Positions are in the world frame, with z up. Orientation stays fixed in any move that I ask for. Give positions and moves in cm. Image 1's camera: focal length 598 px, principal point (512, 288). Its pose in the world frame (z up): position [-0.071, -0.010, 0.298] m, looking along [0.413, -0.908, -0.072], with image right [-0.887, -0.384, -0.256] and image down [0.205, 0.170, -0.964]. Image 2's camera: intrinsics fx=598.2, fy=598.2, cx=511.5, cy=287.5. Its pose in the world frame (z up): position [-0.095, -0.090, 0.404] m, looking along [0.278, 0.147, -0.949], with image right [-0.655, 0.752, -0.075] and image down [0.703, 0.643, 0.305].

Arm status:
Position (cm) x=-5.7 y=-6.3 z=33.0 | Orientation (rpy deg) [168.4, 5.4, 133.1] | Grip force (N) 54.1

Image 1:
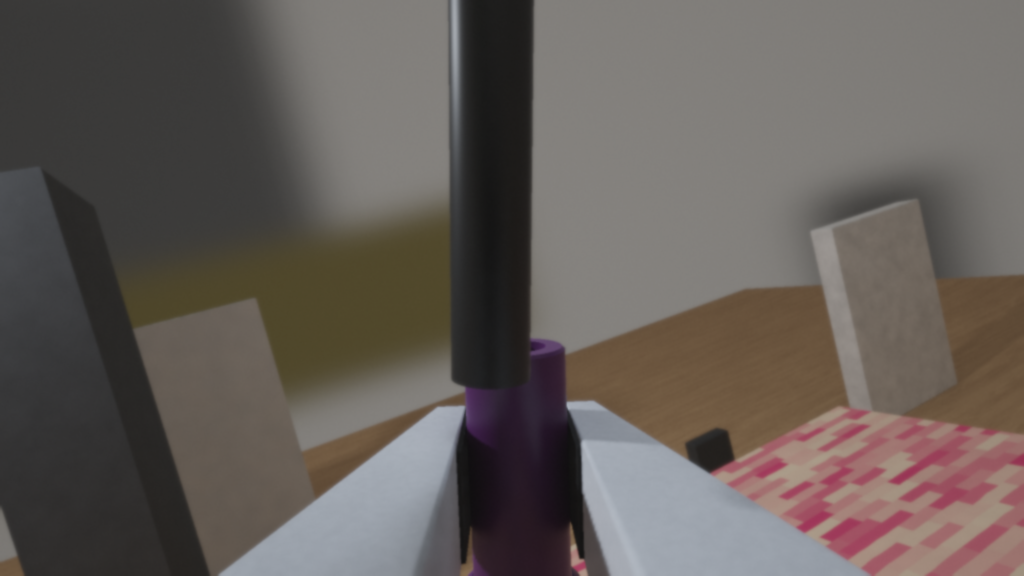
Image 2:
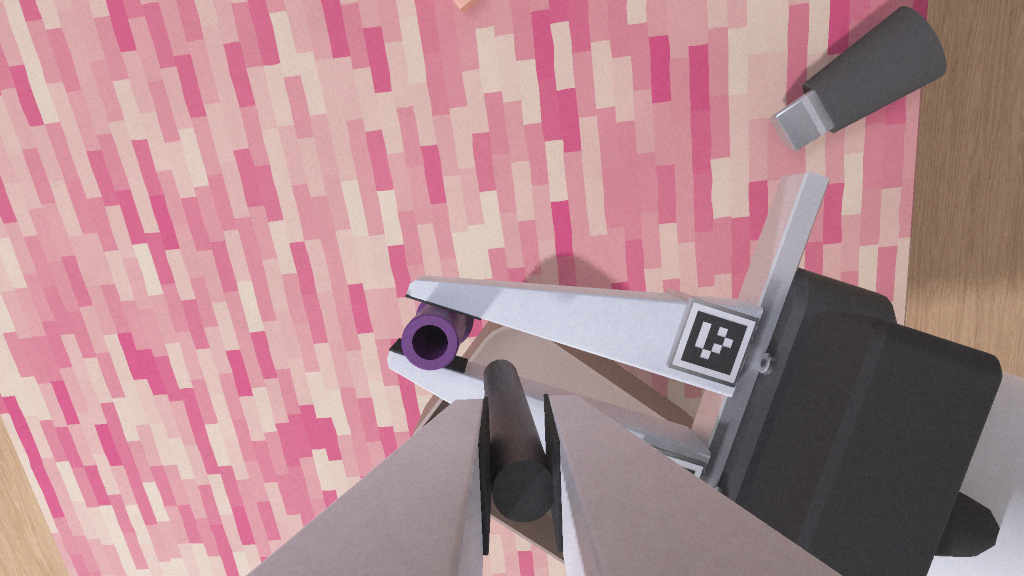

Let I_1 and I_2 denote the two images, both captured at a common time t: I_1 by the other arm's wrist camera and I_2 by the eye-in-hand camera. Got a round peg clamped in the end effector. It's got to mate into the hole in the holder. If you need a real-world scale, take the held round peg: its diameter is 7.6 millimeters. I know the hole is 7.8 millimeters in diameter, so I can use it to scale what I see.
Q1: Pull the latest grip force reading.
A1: 54.1 N
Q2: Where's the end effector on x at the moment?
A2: -5.7
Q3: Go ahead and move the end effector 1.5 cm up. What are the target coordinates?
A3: x=-5.7 y=-6.3 z=34.5
